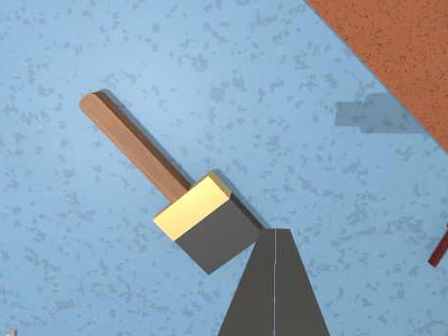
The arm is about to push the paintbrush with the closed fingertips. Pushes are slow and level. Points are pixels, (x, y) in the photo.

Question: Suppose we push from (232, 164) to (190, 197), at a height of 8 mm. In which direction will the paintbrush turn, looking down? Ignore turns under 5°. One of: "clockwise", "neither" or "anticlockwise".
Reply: neither
